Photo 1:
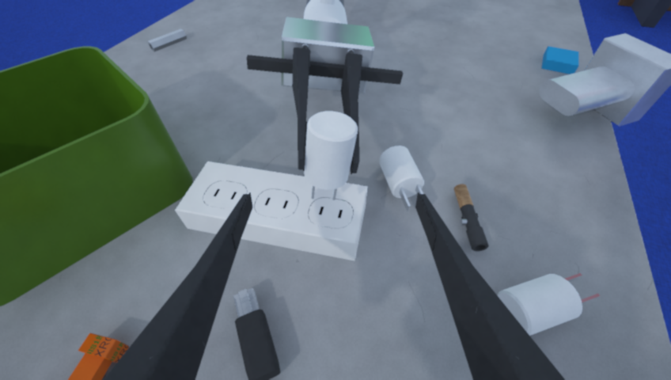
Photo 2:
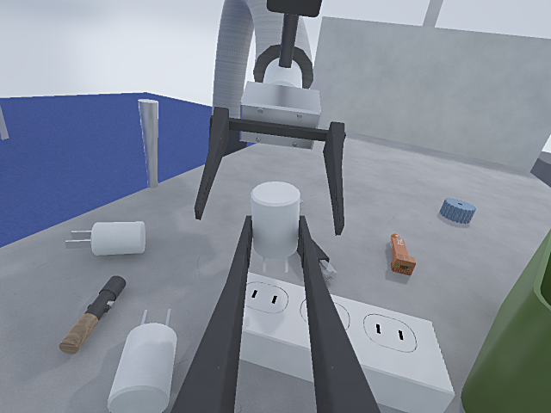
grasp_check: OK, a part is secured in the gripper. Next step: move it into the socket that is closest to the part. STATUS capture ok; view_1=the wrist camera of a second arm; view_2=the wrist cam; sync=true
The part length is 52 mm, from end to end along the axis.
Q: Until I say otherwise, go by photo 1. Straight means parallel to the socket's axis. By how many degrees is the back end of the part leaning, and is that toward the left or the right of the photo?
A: 8.0°, toward the right.
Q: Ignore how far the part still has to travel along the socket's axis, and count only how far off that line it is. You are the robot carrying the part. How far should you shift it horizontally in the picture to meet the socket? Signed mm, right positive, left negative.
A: +4 mm
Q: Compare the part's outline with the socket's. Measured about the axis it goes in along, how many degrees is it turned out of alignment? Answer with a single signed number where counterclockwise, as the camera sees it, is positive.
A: +13.9 degrees
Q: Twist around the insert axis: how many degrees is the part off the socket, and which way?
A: 13.9°, counterclockwise
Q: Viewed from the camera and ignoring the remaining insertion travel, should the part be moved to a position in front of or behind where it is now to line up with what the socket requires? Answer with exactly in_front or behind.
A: behind
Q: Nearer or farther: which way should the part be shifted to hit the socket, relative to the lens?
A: Farther
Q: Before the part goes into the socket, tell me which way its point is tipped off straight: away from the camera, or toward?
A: Toward
